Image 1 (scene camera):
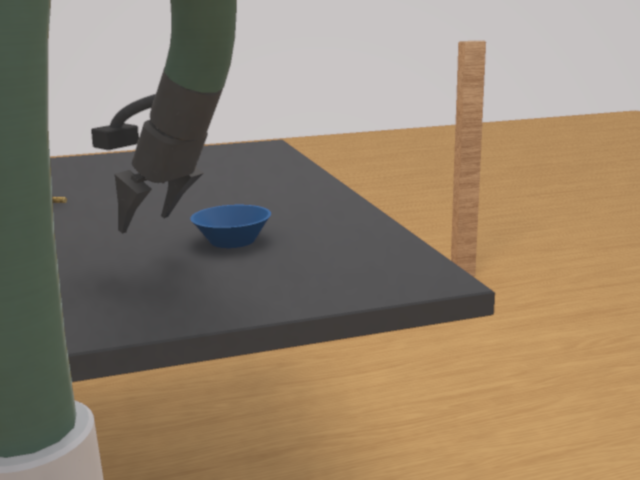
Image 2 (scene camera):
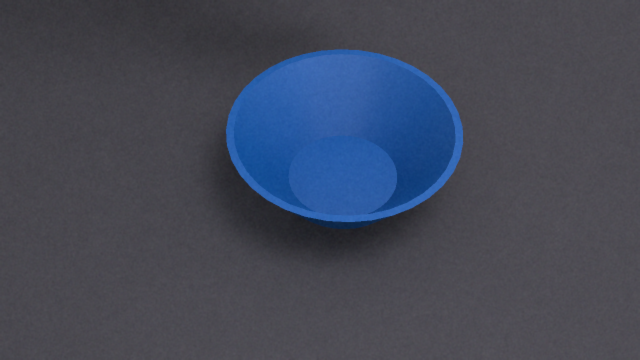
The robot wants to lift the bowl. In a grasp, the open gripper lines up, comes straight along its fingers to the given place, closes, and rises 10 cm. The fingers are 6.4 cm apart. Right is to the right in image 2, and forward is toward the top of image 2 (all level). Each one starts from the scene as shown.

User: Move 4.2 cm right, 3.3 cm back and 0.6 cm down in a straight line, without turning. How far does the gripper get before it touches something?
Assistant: All the way

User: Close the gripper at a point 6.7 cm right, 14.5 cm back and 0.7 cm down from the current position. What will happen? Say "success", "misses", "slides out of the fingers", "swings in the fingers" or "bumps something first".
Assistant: misses

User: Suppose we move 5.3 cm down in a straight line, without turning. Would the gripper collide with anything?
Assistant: Yes
